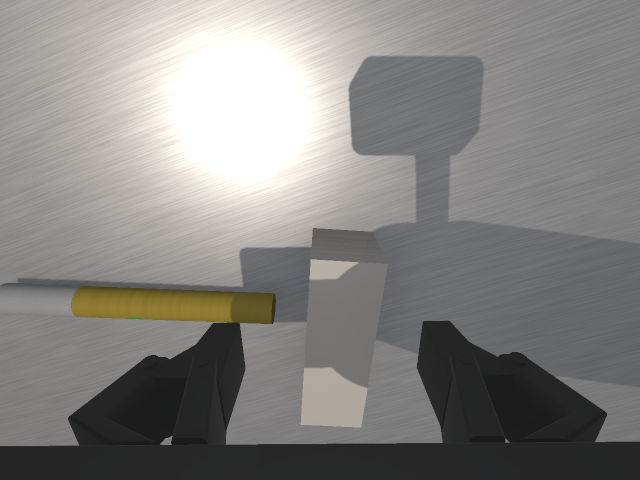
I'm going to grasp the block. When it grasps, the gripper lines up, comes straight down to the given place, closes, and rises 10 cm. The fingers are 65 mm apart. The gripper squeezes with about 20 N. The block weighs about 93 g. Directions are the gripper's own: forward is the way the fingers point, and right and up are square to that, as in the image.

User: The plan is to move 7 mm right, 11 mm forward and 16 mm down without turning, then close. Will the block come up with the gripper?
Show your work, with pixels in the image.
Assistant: Open fingertips: (270, 359) and (424, 358)
Their height above the table: 44 mm
Way in: clear.
Between the pads: nothing. They close 7 mm short of it.
Answer: No

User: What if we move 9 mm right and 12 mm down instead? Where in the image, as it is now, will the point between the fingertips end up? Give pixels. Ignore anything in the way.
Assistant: (355, 371)

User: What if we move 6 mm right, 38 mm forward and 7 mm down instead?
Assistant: (341, 304)

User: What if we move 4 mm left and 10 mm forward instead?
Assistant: (320, 329)

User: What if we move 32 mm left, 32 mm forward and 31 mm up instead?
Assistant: (254, 237)
